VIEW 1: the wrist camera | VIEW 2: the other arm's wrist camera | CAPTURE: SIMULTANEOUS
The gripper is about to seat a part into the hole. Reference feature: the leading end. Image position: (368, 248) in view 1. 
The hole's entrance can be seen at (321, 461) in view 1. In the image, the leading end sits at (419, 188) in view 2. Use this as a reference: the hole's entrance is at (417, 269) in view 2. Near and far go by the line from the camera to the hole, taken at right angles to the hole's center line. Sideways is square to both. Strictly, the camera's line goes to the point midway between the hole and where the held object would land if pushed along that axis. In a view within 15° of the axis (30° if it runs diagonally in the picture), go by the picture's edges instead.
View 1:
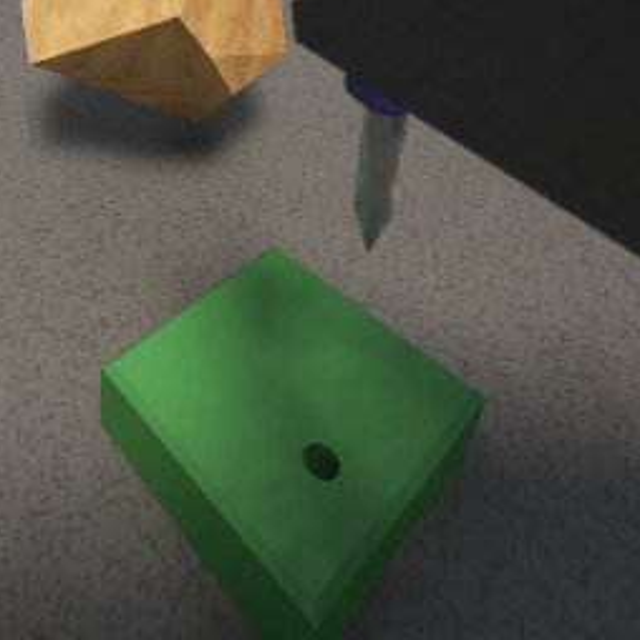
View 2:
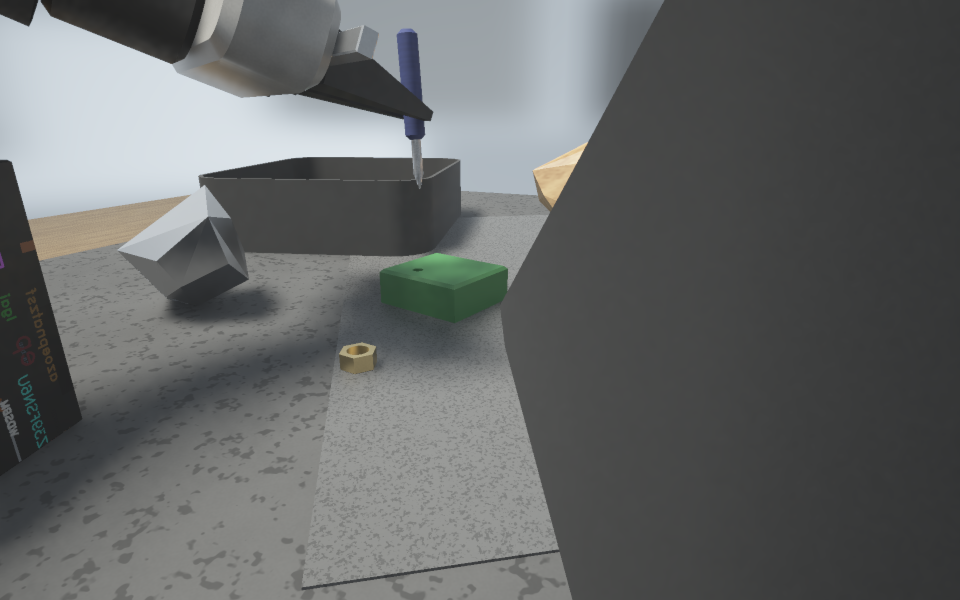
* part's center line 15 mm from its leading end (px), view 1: (380, 157)
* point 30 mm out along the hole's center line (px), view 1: (354, 322)
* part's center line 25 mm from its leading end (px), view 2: (415, 134)
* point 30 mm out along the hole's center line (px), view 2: (415, 210)
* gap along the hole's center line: 40.8 mm
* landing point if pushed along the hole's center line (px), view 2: (422, 269)
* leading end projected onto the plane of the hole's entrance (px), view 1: (322, 446)

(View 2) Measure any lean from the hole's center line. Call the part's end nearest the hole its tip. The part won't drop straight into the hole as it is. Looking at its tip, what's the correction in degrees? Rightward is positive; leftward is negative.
-3°

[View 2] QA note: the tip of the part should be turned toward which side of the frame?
Left

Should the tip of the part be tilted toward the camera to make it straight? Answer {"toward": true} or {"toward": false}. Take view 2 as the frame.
{"toward": false}

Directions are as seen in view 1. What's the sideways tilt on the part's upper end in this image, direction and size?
Left, 4°

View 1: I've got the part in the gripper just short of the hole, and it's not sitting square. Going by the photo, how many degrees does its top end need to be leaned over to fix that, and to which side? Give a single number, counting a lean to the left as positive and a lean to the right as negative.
-4°
